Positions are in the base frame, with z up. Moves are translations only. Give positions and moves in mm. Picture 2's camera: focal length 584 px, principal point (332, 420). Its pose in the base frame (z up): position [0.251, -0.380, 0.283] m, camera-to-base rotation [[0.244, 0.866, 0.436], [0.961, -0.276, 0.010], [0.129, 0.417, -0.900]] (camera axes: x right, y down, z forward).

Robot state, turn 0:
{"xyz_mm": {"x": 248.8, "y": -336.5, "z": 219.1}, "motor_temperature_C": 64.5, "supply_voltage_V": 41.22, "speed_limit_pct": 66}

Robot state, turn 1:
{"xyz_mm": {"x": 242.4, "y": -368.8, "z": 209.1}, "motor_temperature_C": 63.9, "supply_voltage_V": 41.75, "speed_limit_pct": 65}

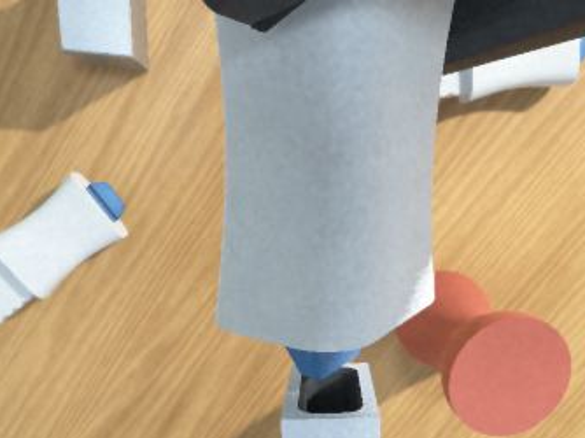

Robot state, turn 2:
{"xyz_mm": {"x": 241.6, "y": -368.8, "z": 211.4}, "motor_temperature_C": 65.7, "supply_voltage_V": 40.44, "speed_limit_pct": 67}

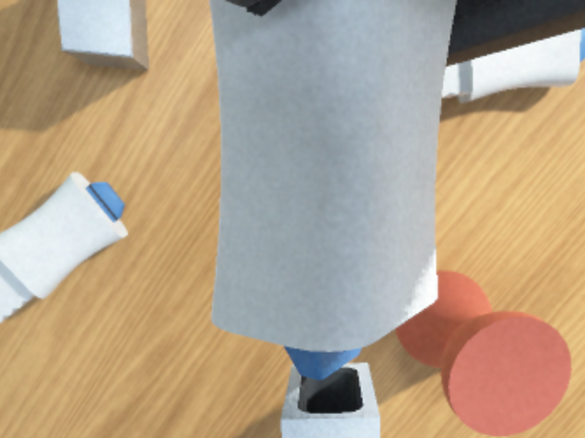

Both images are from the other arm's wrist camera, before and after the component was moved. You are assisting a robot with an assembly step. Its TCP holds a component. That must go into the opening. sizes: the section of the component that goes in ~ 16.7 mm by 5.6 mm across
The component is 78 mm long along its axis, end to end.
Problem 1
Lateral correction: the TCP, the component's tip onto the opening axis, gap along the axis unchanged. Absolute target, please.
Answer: {"x": 241.6, "y": -368.9, "z": 211.5}

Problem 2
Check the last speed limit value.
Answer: 67%
